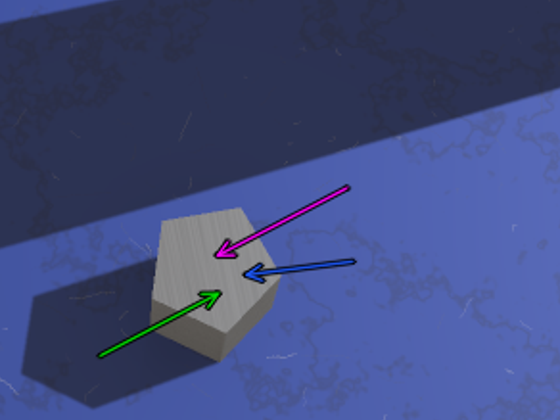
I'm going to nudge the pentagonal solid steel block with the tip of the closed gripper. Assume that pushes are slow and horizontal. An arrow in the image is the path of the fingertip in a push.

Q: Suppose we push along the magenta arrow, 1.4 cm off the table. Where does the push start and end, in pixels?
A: From [347, 187] to [217, 255]

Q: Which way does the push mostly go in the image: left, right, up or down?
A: left

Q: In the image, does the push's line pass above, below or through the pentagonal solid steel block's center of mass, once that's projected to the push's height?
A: Above it

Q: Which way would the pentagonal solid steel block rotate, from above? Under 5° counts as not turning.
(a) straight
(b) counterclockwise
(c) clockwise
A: b
